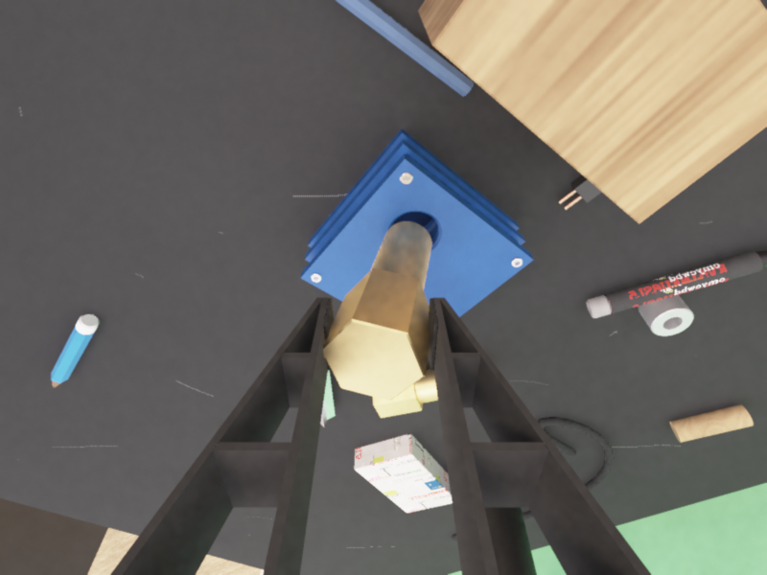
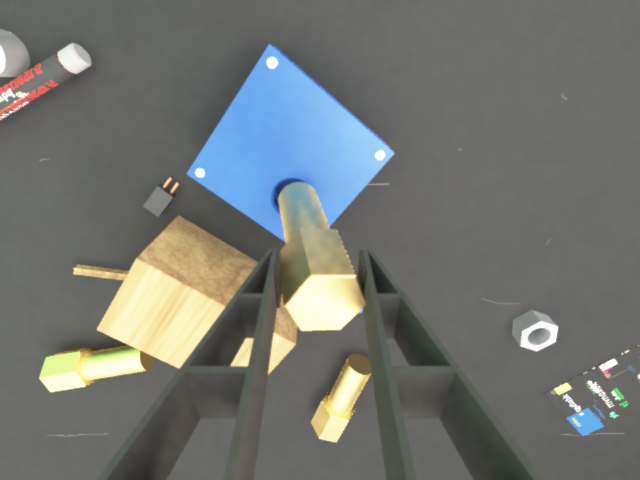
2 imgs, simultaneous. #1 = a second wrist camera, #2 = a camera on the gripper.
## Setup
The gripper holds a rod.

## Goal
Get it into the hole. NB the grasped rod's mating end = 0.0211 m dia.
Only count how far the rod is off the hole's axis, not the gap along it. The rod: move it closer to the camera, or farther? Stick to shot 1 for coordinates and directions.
Closer
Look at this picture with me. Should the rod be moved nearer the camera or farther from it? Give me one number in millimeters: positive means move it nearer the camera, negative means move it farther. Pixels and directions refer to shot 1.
+1.0 mm
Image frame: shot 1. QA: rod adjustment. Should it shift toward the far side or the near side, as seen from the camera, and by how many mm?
Near side, 1.0 mm
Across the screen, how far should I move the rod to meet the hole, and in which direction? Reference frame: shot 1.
3.4 mm to the right
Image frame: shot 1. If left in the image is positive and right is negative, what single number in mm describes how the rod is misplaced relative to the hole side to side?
+3.4 mm
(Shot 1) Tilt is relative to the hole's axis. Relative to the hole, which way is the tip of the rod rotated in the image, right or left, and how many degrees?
Right, 9 degrees
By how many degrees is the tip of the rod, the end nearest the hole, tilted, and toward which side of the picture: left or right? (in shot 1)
9° to the right
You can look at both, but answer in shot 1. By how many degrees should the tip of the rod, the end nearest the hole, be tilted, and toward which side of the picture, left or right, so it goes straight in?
9° to the left
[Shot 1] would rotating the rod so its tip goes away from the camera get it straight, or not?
no
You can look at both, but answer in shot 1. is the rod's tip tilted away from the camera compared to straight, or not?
yes
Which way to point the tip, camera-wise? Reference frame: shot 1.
Toward the camera.
